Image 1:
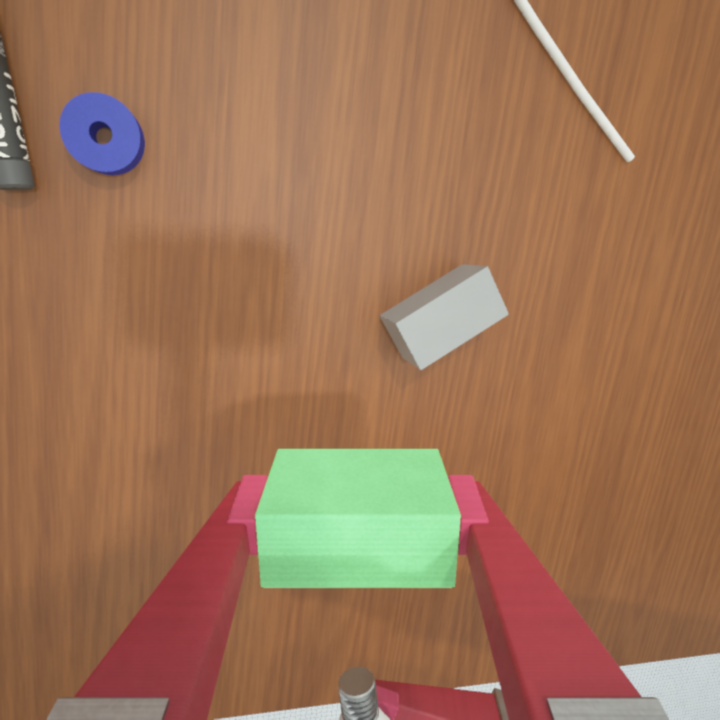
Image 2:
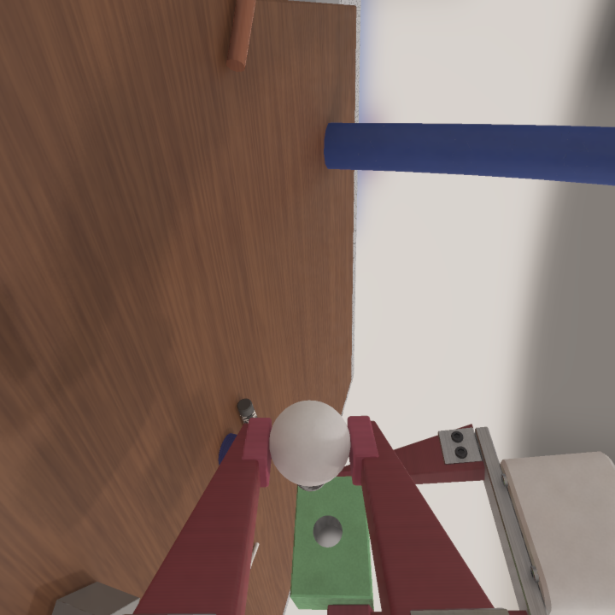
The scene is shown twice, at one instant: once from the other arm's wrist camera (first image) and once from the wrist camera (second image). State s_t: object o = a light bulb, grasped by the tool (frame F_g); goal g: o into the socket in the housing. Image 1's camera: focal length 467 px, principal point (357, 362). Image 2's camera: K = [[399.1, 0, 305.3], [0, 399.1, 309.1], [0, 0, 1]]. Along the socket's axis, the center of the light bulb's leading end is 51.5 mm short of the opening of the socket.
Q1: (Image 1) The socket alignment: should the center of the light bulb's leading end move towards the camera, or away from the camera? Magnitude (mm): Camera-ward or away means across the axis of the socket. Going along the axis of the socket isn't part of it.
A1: 0.2 mm towards
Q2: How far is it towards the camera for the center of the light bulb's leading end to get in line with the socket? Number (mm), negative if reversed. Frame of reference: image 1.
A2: 0.2
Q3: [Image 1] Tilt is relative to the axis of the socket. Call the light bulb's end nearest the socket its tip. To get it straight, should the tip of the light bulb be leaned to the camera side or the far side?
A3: Lean it 8° to the camera side.
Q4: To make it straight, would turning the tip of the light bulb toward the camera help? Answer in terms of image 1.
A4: Yes
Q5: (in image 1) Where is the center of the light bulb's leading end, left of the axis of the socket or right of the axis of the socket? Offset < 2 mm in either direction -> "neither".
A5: neither
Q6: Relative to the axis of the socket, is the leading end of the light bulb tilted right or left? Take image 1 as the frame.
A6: left
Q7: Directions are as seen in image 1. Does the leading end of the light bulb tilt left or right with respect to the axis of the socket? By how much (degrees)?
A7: 6° left
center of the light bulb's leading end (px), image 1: (356, 680)
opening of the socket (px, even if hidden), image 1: (358, 542)
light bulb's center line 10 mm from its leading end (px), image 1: (359, 708)
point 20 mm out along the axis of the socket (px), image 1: (358, 600)
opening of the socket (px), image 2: (327, 530)
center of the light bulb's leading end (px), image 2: (310, 474)
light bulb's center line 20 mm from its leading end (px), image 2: (310, 450)
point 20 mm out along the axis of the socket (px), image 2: (322, 512)
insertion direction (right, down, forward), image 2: [0.15, 0.73, 0.66]
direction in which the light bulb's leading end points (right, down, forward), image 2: [0.02, 0.67, 0.75]
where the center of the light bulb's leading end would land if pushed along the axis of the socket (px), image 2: (327, 529)
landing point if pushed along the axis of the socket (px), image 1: (356, 542)
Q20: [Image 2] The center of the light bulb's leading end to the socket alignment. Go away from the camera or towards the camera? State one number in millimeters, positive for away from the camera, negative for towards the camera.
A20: -0.6
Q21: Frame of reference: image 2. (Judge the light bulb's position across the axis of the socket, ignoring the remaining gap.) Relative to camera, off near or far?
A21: Far
